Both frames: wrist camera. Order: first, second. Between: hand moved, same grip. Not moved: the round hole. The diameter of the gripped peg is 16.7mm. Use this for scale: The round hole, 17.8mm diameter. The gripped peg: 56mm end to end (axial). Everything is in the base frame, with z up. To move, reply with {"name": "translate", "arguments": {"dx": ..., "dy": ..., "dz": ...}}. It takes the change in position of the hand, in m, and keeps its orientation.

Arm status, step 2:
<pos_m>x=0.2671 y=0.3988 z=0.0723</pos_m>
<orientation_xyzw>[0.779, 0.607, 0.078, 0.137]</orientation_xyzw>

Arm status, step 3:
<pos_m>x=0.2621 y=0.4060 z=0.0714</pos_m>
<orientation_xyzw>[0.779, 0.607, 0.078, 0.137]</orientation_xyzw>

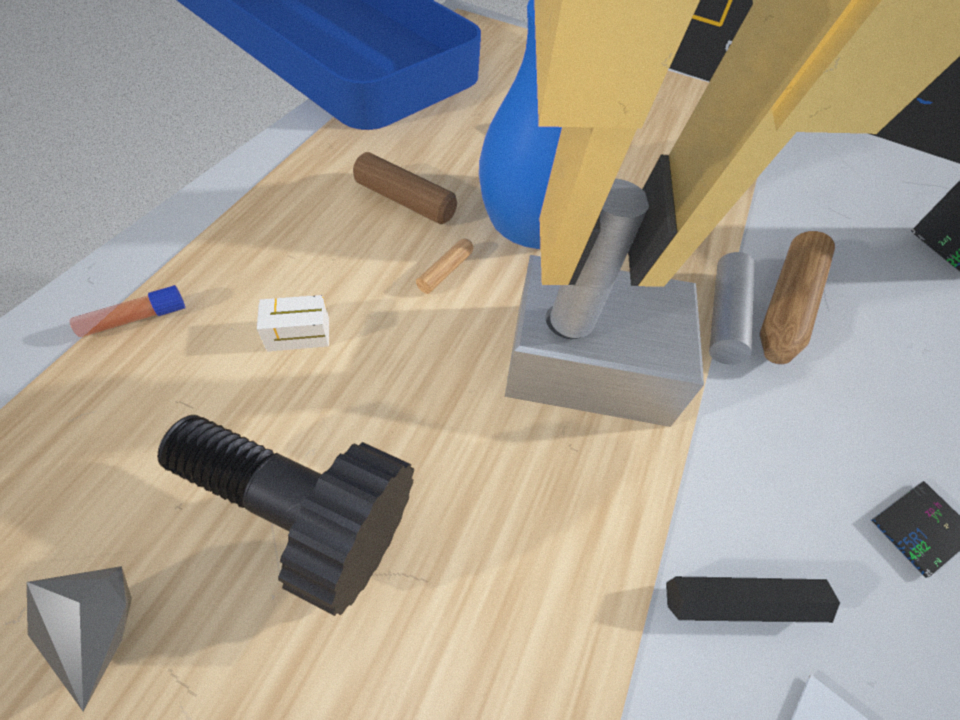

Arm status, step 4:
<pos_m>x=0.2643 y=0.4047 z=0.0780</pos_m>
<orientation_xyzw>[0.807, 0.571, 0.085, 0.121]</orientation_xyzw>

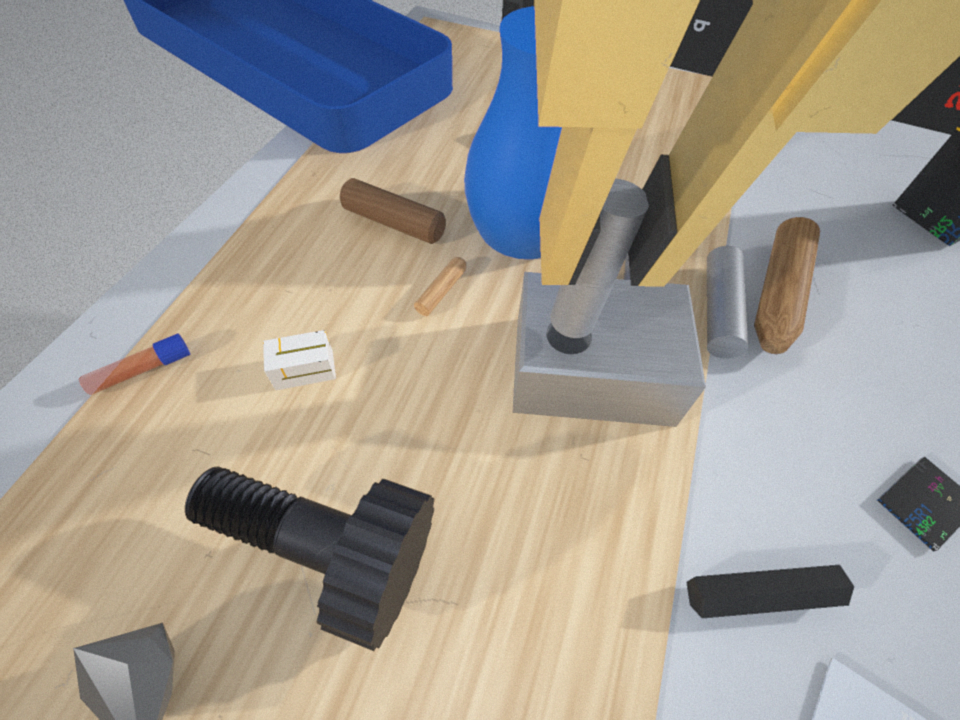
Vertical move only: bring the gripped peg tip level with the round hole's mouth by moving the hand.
{"name": "translate", "arguments": {"dx": 0.0000, "dy": 0.0000, "dz": -0.0097}}
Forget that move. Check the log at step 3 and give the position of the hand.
x=0.2621 y=0.4060 z=0.0714
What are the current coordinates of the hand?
x=0.2643 y=0.4047 z=0.0780
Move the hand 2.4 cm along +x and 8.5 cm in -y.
{"name": "translate", "arguments": {"dx": 0.0240, "dy": -0.0850, "dz": 0.0000}}
